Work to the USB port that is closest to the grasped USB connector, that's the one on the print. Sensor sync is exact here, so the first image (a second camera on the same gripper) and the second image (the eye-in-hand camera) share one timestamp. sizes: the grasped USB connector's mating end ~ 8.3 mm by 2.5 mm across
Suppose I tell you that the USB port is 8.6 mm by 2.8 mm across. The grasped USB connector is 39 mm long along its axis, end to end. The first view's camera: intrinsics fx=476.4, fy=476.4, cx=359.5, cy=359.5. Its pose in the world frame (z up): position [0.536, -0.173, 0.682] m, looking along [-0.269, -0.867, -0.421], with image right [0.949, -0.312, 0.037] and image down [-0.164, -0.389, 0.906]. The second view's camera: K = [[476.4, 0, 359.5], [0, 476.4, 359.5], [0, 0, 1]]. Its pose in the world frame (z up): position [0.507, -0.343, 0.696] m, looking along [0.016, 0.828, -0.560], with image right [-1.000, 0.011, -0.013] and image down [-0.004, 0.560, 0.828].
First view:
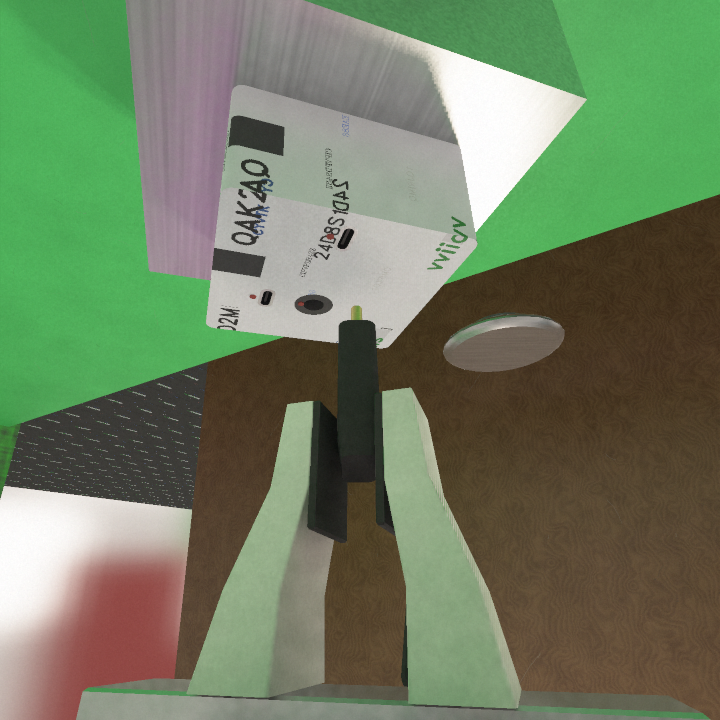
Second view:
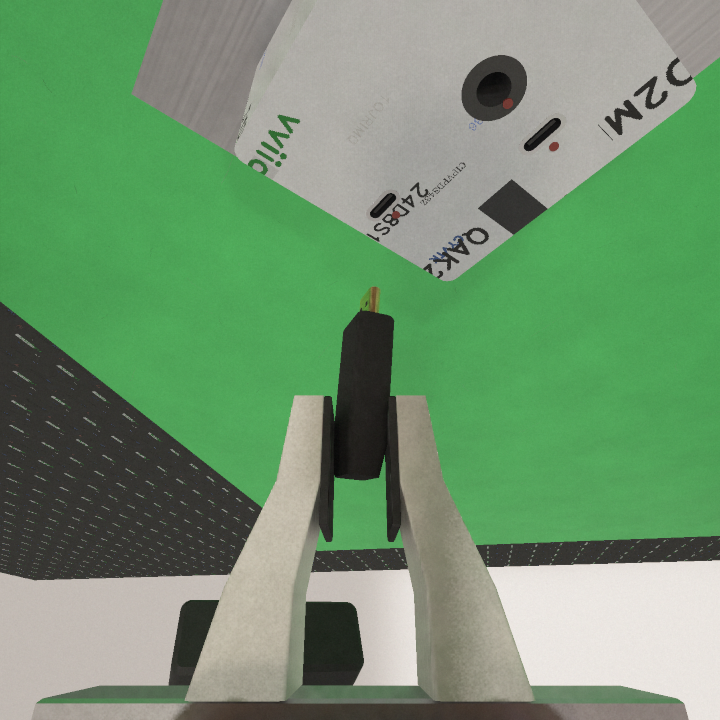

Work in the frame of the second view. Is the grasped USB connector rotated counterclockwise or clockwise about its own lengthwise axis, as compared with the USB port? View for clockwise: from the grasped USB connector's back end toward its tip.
counterclockwise
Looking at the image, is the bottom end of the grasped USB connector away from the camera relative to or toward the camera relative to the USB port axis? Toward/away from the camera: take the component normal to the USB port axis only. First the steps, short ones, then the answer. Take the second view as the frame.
The second view: tip at (370,294), USB port at (382,205)
The first view: tip at (356,317), USB port at (345,239)
Let g be the gap along the axis, d the offset away from the second view's camera, and s the offset to the right in the second view
s ≈ -3.1 mm
In the second view it looks 18.2 mm out along the axis: 0.62 g + 0.79 d + 0.02 s = 18.2
In the first view it looks 17.9 mm out along the axis: 0.78 g - 0.59 d + 0.22 s = 17.9
Solving: g = 25.9 mm, d = 2.8 mm
So: away
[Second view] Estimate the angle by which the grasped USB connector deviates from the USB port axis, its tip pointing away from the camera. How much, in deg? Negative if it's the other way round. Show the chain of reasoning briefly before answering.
If it were straight, the grasped USB connector would be seen about 48° from end-on
It's seen about 63° from end-on
Its back end leans 63 - 48 = 15° away from the camera, so its tip points toward the camera
So: -15
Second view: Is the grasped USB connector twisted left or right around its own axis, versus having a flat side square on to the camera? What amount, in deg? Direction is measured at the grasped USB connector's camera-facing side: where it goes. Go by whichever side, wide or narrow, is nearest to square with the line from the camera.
right, 17°
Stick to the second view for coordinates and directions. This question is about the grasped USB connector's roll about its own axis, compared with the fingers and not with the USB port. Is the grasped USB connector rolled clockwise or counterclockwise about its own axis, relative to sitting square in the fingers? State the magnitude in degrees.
clockwise, 18°
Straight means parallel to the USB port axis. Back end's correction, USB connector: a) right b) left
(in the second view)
a
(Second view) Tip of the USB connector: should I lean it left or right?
Left.
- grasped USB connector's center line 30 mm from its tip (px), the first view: (358,427)
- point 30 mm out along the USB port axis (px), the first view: (348,340)
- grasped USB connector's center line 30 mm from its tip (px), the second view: (359,431)
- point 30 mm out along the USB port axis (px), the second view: (384,299)
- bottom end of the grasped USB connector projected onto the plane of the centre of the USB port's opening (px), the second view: (370,215)
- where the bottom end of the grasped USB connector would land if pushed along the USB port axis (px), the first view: (352,229)
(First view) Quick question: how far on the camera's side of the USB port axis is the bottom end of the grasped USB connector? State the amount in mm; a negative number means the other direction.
+3.7
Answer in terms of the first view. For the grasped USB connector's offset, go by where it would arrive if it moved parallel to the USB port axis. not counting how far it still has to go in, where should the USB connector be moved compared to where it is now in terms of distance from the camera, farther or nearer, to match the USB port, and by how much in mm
farther, 3.7 mm
